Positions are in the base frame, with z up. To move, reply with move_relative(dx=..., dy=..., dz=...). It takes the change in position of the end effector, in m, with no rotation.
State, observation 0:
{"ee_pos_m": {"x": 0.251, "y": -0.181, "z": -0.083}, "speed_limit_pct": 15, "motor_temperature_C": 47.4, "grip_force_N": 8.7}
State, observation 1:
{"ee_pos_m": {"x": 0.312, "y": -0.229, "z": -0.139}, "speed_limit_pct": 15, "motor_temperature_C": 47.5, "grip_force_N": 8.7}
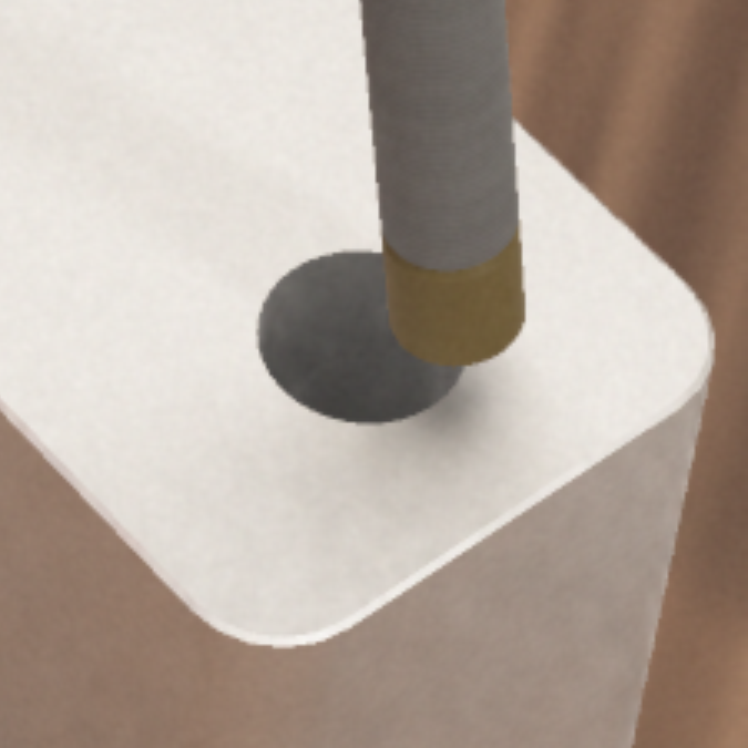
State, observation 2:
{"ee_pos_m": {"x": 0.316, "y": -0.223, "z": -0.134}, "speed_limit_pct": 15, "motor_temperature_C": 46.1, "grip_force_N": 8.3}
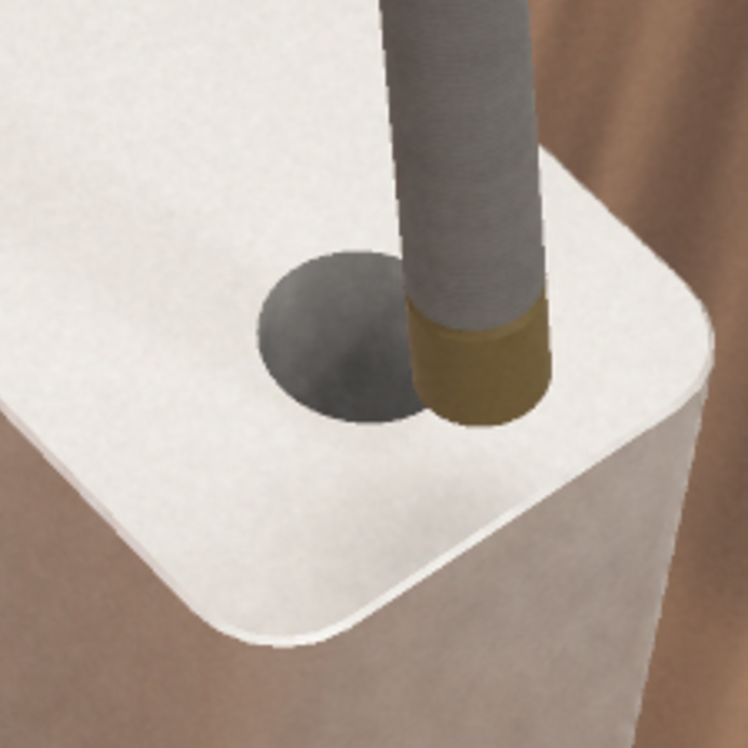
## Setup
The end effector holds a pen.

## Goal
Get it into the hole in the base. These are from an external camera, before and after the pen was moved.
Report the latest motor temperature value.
46.1 C
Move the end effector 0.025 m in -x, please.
move_relative(dx=-0.025, dy=0.000, dz=0.000)
